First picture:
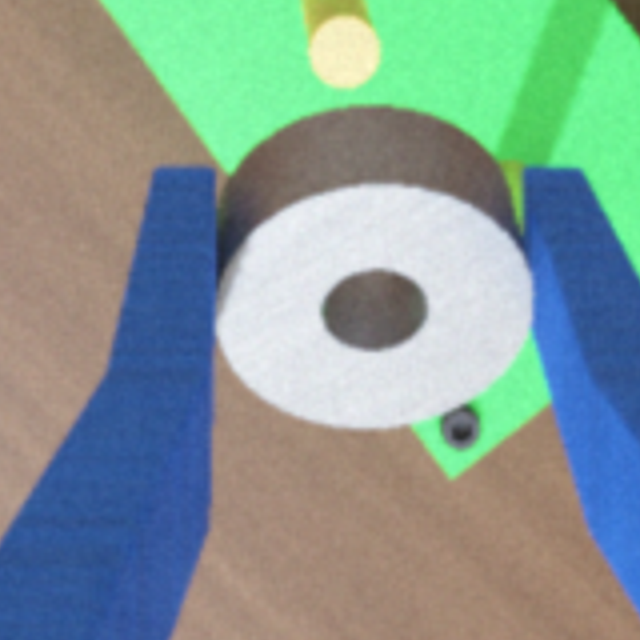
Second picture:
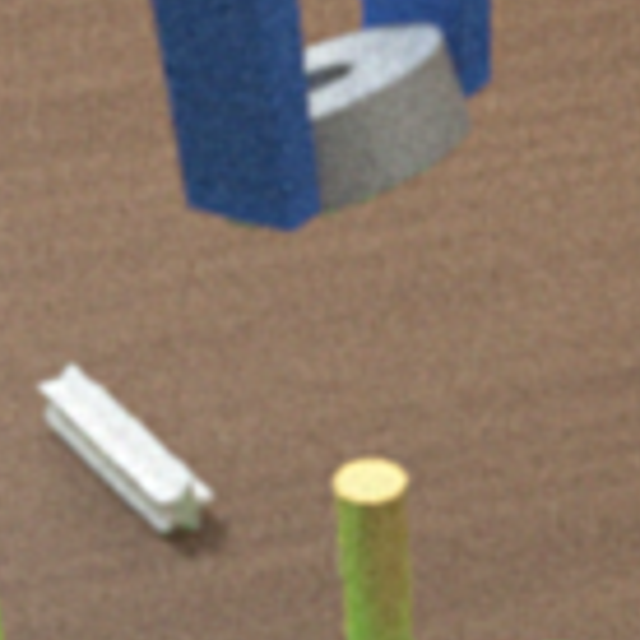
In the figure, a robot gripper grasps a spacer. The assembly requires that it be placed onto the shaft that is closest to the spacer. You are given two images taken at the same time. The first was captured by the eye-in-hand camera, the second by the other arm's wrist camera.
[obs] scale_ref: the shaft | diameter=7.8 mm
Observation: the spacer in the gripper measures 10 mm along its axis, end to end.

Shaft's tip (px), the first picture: [344, 52]
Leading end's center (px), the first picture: [364, 220]
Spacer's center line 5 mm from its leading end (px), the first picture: [369, 266]
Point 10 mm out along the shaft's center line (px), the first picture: [352, 87]
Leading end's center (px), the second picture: [346, 169]
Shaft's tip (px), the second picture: [370, 480]
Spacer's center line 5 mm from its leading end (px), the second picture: [328, 123]
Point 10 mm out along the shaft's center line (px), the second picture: [365, 404]
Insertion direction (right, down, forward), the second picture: [0.00, 0.73, 0.69]
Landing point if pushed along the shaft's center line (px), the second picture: [366, 470]
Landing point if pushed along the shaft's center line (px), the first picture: [332, 64]
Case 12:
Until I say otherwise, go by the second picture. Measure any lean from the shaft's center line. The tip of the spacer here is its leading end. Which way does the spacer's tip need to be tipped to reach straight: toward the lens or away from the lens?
Away from the lens, by 12.5°.
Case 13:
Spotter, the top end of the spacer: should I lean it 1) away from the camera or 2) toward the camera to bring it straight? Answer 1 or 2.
2
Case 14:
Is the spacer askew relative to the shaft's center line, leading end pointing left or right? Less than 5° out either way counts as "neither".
Right
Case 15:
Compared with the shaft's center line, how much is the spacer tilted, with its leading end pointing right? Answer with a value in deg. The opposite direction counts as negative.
17.5
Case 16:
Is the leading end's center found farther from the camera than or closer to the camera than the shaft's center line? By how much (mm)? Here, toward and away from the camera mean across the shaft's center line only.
2.0 mm farther
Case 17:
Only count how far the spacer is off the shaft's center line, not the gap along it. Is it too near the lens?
No
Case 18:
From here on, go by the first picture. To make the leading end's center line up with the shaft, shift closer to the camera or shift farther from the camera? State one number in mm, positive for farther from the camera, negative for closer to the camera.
-1.0
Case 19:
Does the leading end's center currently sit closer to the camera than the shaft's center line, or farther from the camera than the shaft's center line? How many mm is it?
1.0 mm farther
